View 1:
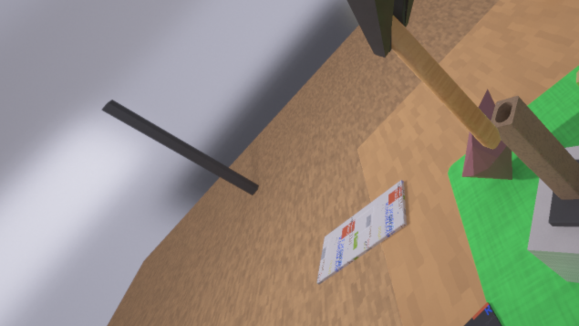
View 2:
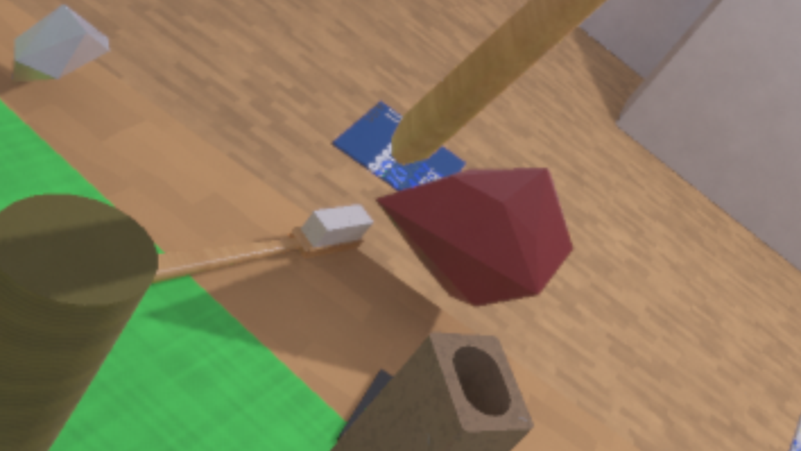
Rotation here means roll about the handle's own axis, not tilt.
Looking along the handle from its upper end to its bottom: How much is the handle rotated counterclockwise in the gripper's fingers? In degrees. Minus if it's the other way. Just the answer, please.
-12

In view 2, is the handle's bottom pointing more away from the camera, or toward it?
away

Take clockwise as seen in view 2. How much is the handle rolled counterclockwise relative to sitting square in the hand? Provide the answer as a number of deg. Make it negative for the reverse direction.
-12
